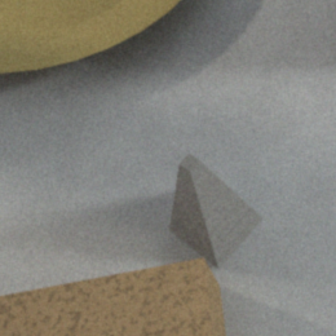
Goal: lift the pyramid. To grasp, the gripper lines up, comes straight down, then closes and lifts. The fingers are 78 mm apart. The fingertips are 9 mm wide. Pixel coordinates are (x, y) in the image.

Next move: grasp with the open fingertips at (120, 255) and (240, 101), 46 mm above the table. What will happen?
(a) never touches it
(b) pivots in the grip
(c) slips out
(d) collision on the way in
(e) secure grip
e
